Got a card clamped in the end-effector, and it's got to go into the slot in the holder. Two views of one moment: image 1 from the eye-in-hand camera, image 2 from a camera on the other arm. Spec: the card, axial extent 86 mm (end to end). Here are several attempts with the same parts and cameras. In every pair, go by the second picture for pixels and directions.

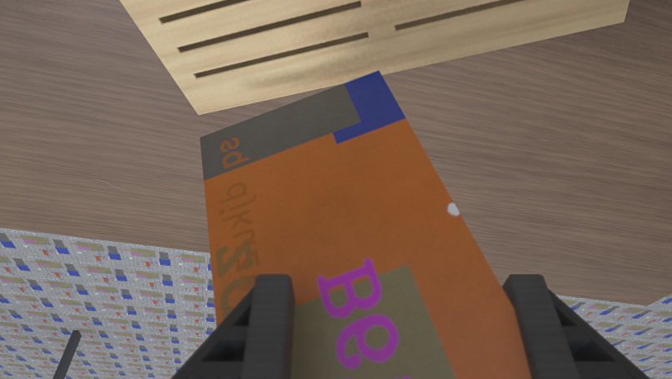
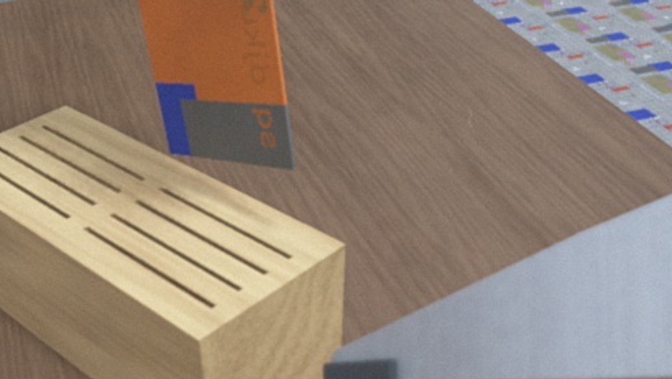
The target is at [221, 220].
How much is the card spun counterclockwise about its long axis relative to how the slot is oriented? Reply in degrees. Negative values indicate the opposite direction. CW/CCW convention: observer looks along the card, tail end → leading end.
-1
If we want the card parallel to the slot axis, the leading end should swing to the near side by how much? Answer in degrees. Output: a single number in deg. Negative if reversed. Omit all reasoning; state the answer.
-15
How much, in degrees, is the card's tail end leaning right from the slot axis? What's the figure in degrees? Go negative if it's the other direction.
-6
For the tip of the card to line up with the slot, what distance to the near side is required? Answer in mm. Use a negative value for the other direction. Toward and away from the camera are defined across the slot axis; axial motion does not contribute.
+6.2

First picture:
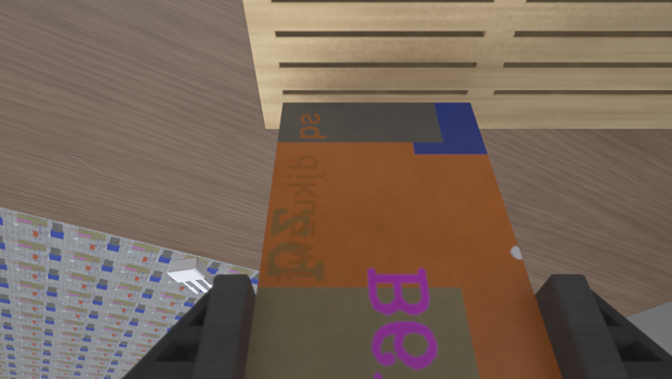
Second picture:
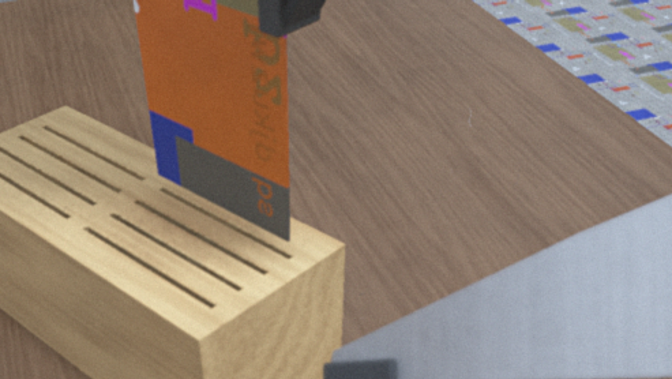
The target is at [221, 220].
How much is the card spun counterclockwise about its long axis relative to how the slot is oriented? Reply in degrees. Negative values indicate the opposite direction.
0
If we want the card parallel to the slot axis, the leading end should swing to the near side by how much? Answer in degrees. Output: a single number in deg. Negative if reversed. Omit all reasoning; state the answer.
0
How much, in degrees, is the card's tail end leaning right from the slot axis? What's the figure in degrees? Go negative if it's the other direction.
0
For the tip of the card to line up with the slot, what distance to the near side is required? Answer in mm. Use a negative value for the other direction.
0.0

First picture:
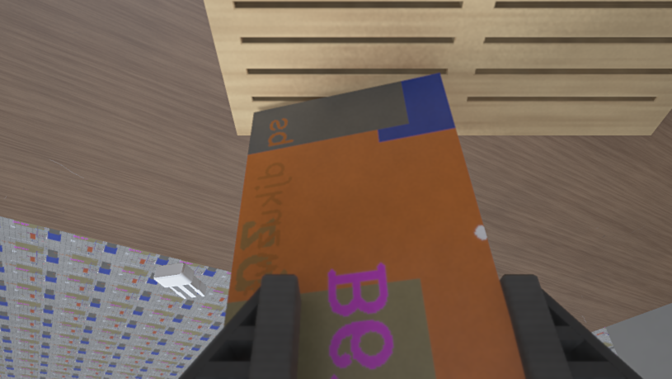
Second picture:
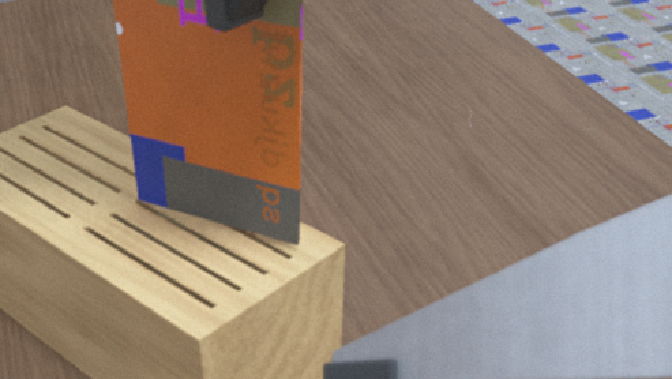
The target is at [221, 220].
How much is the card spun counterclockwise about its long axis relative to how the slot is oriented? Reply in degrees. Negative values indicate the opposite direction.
+14
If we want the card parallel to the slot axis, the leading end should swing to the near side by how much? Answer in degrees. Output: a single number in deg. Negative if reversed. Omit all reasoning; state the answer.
-4
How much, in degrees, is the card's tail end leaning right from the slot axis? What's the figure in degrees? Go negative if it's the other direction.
+2
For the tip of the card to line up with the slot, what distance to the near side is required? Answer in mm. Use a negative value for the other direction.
-2.9
